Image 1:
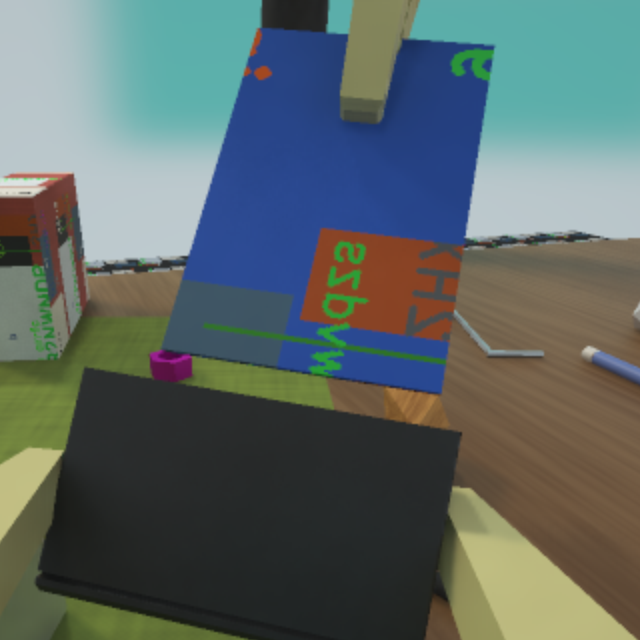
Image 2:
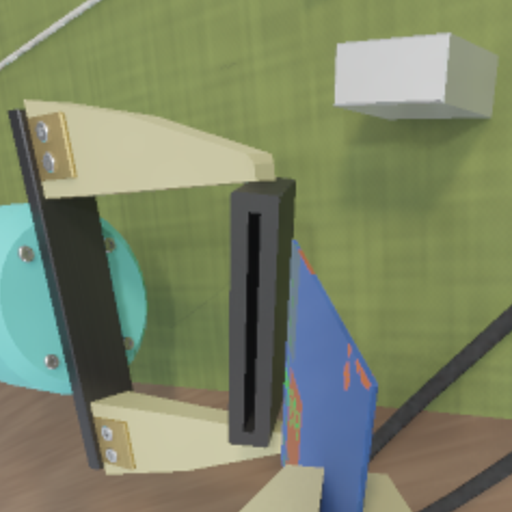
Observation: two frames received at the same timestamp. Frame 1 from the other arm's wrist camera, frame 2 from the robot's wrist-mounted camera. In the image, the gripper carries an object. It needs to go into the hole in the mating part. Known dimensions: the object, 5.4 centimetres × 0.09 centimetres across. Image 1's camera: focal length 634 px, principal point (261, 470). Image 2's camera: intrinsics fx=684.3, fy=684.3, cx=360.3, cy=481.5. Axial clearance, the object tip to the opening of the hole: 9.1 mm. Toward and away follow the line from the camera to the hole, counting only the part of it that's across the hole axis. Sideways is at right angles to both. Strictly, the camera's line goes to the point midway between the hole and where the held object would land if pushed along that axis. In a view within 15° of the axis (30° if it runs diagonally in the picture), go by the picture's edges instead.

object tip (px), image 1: (296, 371)
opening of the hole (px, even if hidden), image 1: (267, 404)
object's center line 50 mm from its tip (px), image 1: (344, 162)
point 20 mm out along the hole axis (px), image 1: (290, 294)
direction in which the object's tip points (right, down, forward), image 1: [-0.22, 0.93, -0.29]
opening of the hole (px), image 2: (251, 331)
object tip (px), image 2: (287, 356)
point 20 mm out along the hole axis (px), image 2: (237, 357)
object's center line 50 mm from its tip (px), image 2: (315, 451)
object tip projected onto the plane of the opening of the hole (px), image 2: (291, 344)
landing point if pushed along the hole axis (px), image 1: (286, 418)
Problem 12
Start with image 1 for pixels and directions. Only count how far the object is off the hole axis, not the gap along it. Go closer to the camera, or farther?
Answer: Closer.
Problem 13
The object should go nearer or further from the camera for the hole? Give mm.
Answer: Nearer, 10 mm.
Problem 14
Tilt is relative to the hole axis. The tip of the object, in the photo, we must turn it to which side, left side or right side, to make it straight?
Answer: right
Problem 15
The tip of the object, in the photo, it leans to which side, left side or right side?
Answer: left
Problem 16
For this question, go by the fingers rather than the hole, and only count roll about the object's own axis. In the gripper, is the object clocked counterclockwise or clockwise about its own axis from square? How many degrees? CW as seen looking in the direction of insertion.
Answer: 0°
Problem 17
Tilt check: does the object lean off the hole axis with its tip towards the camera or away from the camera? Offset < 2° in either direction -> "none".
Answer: towards
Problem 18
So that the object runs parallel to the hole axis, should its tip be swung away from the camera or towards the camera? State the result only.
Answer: away
